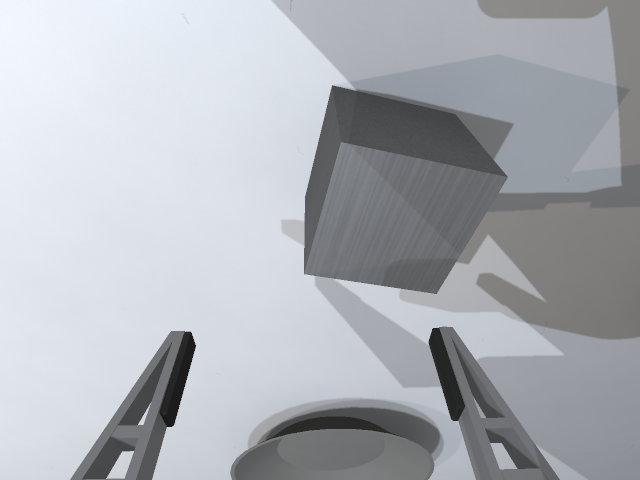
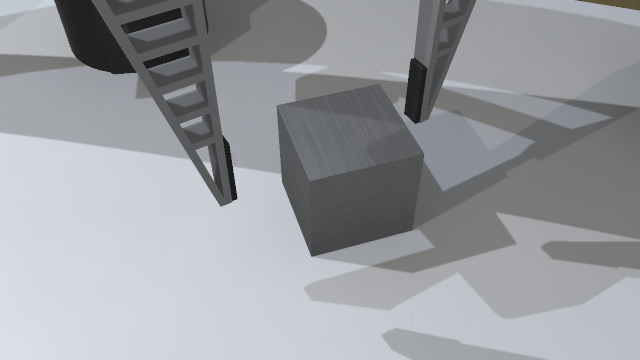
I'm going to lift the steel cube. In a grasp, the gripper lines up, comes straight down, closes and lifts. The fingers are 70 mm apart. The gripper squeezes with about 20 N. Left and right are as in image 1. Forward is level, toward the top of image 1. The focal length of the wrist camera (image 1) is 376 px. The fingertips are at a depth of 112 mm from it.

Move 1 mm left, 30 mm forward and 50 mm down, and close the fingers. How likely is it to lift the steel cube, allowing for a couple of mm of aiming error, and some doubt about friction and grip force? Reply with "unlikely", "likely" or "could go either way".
unlikely

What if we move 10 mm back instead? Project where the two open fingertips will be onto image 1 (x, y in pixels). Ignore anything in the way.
(200, 357) and (424, 353)

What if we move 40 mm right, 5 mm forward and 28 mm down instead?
(327, 260) and (526, 257)

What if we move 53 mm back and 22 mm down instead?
(232, 372) and (394, 369)

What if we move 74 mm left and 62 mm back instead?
(38, 438) and (217, 434)

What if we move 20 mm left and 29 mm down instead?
(155, 271) and (353, 269)

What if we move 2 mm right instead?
(199, 338) and (435, 334)

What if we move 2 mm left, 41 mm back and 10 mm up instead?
(206, 436) and (410, 432)
